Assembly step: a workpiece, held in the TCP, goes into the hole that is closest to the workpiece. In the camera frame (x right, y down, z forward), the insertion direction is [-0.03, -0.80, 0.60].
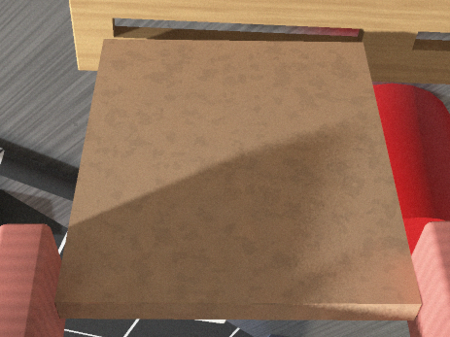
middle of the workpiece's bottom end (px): (233, 49)
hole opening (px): (239, 33)
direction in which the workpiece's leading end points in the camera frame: [0.00, -0.78, 0.62]
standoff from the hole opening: 6.8 mm
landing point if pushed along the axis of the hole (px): (232, 31)
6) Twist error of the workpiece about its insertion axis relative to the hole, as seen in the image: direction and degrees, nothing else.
counterclockwise 2.8°
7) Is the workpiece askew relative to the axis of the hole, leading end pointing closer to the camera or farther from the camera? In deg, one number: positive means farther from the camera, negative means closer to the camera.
+1.8
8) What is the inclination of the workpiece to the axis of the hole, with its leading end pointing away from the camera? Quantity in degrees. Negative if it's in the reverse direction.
+1.8
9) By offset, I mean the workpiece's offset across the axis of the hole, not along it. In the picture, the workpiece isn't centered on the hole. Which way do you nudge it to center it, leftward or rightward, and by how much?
Rightward, 1.6 mm
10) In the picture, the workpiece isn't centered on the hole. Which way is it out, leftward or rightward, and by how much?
Leftward, 1.6 mm
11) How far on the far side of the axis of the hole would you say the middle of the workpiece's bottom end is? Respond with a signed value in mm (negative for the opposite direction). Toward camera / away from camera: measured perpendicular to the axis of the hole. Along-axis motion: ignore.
-0.4
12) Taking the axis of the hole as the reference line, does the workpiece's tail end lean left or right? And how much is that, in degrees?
left, 1.1°
